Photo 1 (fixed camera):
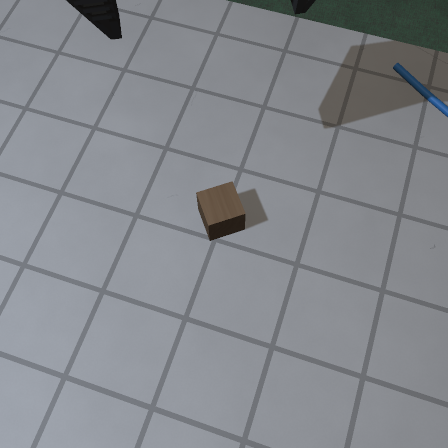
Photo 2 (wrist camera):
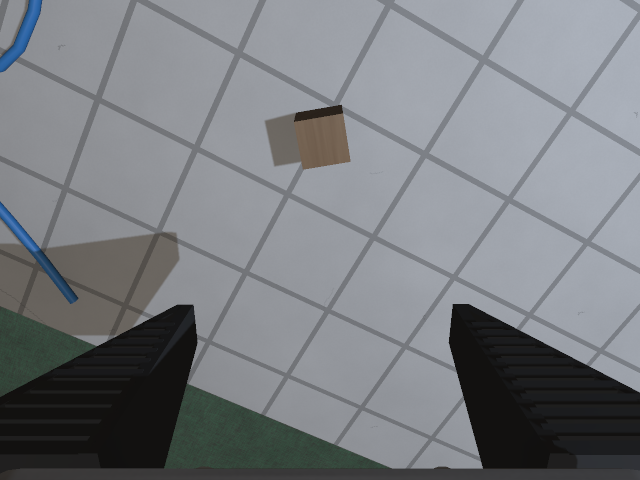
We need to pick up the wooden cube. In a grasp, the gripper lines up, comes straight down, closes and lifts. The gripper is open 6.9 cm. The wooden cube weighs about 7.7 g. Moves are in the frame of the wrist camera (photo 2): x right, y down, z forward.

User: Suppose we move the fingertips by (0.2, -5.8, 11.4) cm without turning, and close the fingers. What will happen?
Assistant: The fingers miss it, and close on air.

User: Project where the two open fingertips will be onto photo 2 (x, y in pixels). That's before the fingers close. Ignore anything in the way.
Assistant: (253, 165) and (398, 165)

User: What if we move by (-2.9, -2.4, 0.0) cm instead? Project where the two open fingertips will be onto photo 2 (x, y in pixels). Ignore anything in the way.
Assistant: (89, 236) and (344, 236)

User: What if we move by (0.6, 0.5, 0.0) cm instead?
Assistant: (218, 343) and (473, 343)
